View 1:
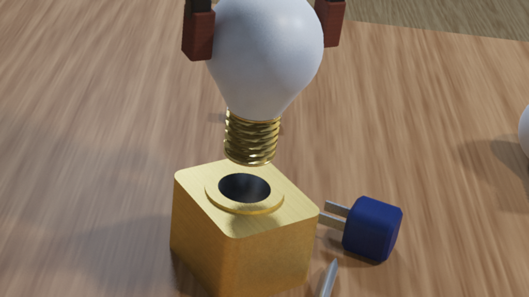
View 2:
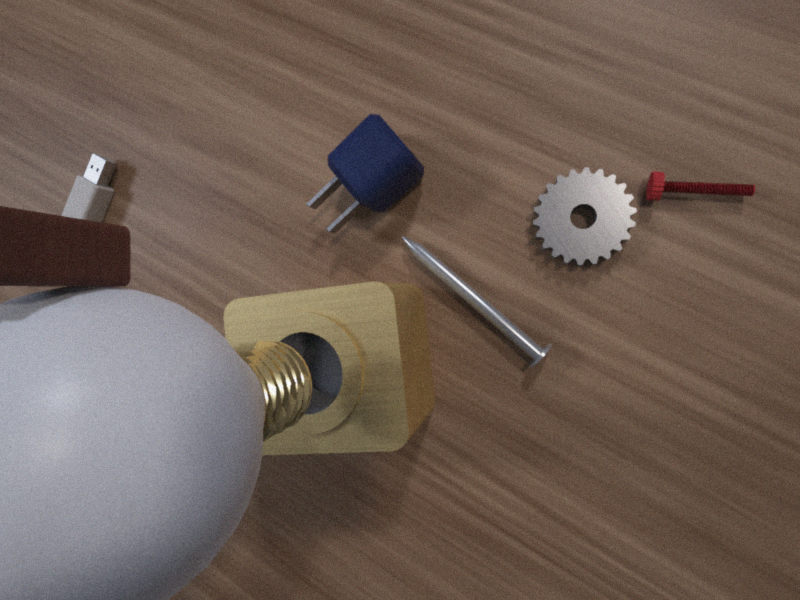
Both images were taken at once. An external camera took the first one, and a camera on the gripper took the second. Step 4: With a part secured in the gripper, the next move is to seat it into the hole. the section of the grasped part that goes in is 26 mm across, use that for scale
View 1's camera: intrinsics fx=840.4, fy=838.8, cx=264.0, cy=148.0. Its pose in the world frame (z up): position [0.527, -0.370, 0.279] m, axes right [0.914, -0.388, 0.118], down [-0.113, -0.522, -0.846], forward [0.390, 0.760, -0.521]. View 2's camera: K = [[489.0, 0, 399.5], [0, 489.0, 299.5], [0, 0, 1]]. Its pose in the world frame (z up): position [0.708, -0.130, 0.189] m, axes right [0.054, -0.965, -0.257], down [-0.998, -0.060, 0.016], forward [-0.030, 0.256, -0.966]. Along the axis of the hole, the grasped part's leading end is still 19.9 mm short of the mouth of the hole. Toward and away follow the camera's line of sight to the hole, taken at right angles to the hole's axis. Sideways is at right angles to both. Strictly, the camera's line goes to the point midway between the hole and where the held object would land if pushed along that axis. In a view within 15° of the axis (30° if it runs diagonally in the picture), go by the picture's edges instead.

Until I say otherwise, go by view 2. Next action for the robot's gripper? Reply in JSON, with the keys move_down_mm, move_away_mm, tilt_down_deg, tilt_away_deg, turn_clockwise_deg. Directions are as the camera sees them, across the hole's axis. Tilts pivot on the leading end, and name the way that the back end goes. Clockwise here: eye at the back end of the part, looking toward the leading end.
{"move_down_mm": 0.1, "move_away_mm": 0.0, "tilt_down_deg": 0, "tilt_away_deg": 0, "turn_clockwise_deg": 0}
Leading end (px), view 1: (248, 153)
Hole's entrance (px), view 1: (244, 187)
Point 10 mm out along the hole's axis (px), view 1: (246, 170)
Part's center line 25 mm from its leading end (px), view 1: (254, 108)
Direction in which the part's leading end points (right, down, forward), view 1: [-0.12, 0.85, 0.52]
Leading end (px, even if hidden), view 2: (272, 384)
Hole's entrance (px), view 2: (303, 373)
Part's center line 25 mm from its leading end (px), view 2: (217, 404)
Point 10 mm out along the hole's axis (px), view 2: (289, 378)
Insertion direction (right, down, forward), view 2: [0.26, -0.02, 0.97]
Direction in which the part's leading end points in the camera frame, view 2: [0.26, -0.02, 0.97]
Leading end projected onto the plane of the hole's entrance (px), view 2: (303, 373)
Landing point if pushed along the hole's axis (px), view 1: (244, 187)
